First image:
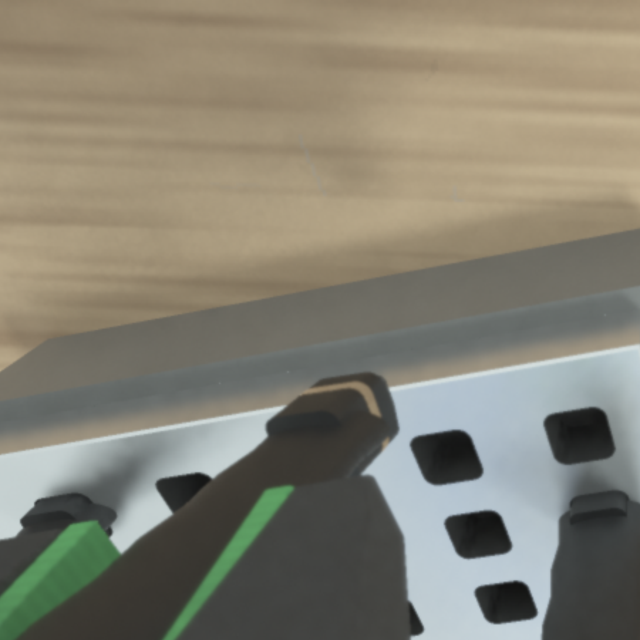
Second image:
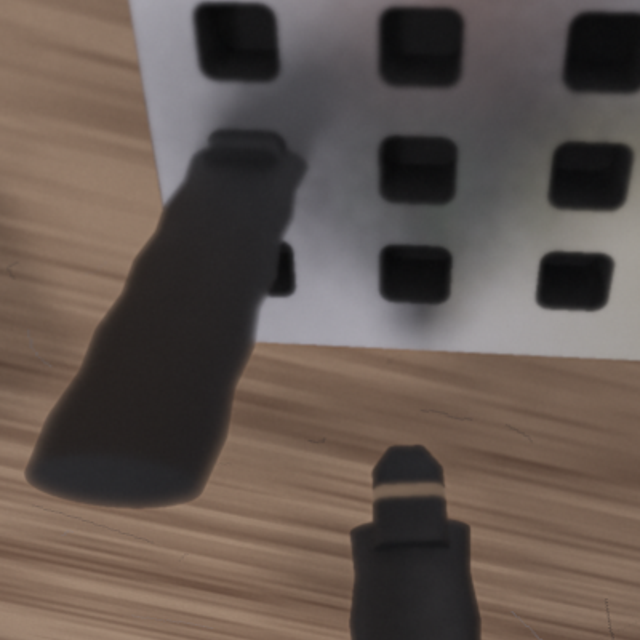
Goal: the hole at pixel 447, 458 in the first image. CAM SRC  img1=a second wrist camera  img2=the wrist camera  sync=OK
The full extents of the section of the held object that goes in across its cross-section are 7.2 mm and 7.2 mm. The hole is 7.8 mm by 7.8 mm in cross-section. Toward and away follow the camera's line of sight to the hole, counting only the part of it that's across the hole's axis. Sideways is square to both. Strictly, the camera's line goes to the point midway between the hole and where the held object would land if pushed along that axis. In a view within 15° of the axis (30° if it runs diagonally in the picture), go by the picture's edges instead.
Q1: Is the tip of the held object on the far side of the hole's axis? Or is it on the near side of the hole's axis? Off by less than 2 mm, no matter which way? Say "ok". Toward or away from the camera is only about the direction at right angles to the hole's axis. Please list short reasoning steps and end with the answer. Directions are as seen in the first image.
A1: The first image: tip at [372, 395], hole at [447, 458]
The second image: tip at [406, 456], hole at [415, 274]
Let g be the gap along the axis, d the offset away from the first image's camera, and s the offset to the right in the first image
s ≈ -10.1 mm
In the first image it looks -3.5 mm out along the axis: 0.63 g + 0.78 d + 0.06 s = -3.5
In the second image it looks 19.2 mm out along the axis: 0.6 g - 0.64 d - 0.49 s = 19.2
Solving: g = 10.6 mm, d = -12.3 mm
So: Near side

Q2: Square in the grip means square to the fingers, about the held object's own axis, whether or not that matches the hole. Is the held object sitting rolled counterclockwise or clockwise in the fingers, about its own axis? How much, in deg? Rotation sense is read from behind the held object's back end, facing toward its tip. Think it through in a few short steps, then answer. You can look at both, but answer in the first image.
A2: Across its tip, its midline runs from [365, 376] to [379, 413]
Square in the fingers, that would run from [365, 376] to [379, 413]
So it's rolled about 0°
So: 0°

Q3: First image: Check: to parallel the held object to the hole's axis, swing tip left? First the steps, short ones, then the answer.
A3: Tip at [372, 395]
30 mm back along its center line: [162, 588]
If it were straight, that would be at [232, 630]
The difference has a component of 80.7 px left
At about 16.34 px/mm, that's 80.7 / 16.34 = 4.9 mm
Its back end leans asin(4.9 / 30) = 9° that way, so its tip points right
So: Yes

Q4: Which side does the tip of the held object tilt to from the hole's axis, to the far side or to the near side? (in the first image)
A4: Far side

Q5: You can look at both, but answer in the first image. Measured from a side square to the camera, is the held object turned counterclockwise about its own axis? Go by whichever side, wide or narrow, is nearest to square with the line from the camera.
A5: No

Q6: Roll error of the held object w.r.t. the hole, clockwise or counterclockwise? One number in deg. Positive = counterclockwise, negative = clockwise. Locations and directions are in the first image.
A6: +1

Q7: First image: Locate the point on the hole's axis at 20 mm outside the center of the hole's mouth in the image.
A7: [401, 576]

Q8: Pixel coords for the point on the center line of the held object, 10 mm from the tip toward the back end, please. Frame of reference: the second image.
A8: [411, 545]

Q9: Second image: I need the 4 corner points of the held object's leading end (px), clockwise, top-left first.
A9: [386, 446], [425, 444], [425, 466], [387, 468]

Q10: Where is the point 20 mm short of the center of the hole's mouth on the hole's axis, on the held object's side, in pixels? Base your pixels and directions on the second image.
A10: [404, 412]

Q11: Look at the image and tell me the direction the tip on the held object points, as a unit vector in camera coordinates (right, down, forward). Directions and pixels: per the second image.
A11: [-0.03, -0.65, 0.76]

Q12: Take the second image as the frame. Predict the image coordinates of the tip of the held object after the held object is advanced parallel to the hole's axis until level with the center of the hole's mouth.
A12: [411, 385]

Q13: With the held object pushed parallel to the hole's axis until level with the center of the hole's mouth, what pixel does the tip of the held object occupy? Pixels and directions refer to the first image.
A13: [402, 345]
